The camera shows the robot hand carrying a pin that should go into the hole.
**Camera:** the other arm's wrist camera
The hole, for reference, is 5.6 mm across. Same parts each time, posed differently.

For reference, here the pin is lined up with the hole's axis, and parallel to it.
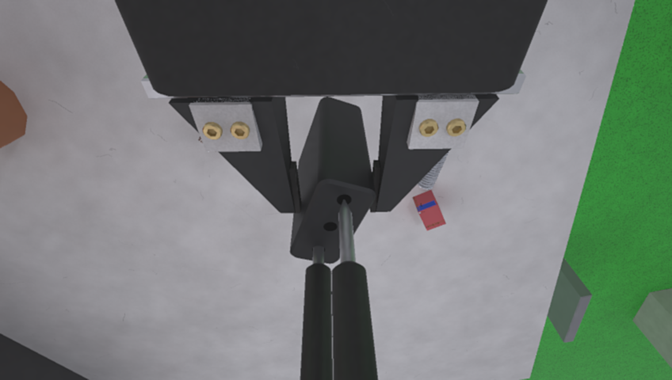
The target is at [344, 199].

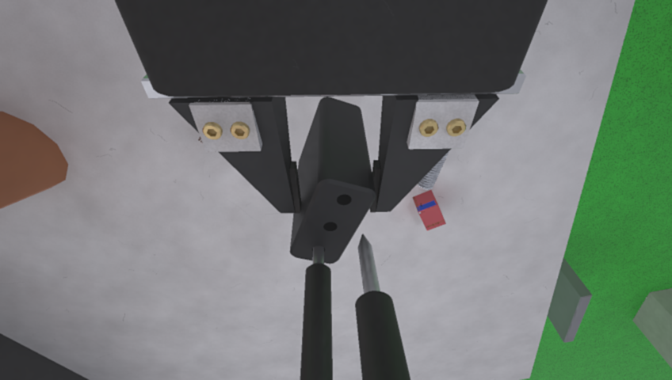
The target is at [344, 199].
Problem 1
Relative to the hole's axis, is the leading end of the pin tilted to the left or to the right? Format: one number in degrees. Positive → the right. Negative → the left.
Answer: -1
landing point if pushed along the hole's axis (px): [360, 210]

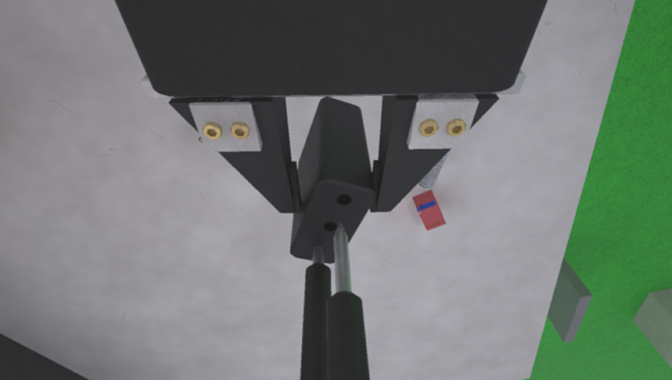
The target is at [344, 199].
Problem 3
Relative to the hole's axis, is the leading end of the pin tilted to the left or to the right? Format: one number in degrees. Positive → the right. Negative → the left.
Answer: 0
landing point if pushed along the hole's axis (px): [339, 206]

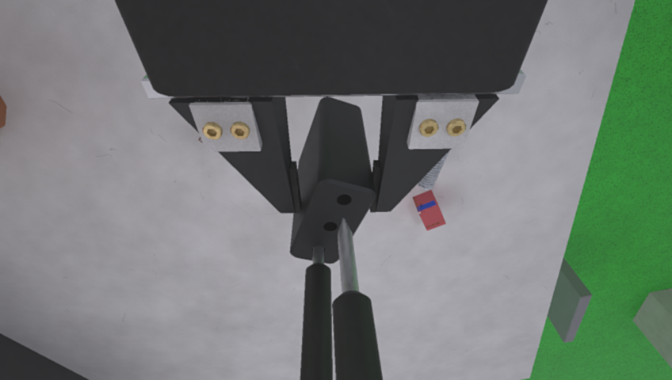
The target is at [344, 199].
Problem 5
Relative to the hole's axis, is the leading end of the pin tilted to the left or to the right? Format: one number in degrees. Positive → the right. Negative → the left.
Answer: -2
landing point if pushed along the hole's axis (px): [341, 194]

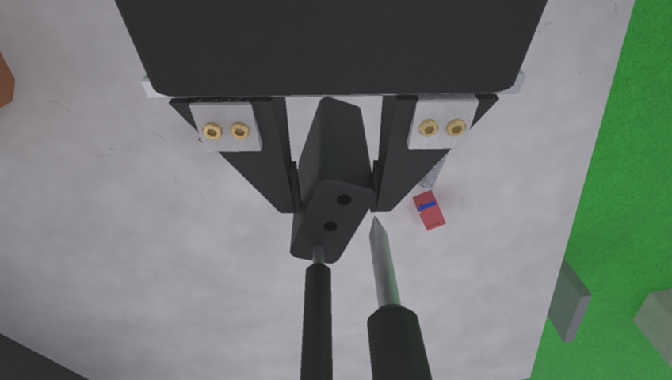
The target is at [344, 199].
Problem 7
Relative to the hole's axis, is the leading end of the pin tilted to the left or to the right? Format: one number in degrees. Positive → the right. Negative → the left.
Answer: 0
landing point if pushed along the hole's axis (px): [366, 162]

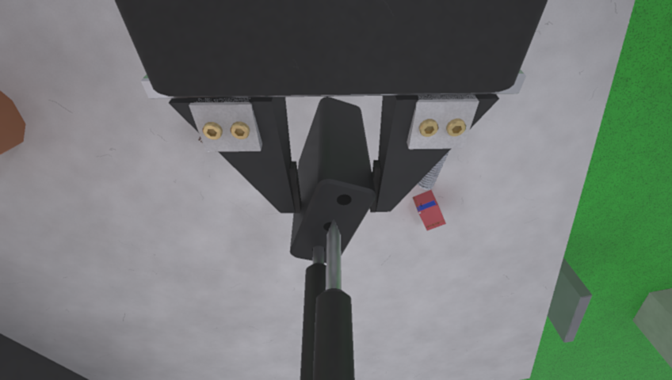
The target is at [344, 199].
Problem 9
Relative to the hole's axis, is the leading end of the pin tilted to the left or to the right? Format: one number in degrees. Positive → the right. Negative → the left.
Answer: 1
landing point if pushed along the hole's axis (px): [333, 207]

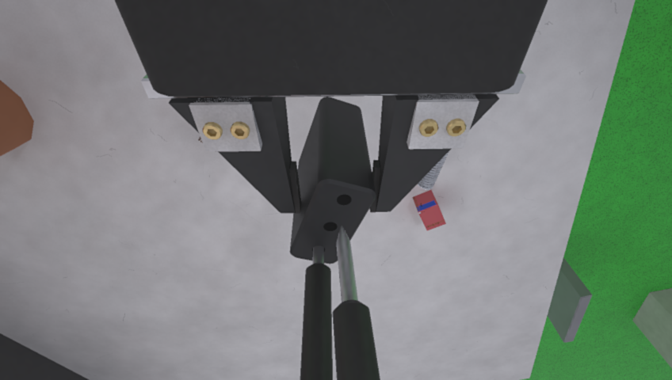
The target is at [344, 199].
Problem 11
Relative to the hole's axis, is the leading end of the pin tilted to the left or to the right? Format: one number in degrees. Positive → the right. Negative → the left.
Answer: -2
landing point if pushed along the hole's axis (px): [340, 203]

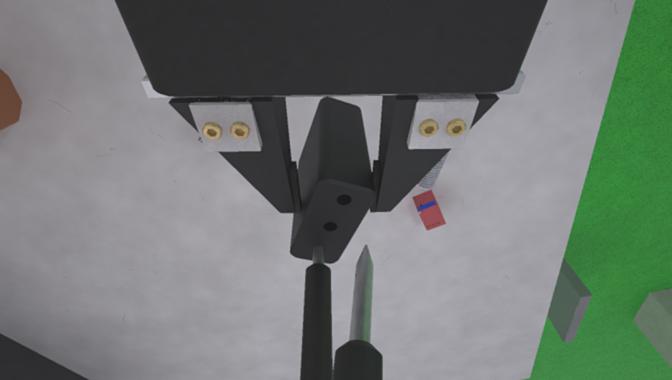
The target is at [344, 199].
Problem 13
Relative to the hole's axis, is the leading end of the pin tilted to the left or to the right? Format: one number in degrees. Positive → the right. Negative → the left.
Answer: 8
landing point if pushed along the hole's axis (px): [358, 182]
